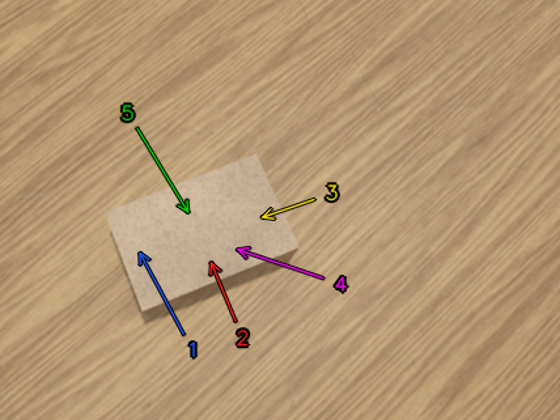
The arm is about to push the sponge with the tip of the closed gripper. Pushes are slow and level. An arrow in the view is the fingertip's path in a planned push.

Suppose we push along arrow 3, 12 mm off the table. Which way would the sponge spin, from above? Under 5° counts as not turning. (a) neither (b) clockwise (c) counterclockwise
a
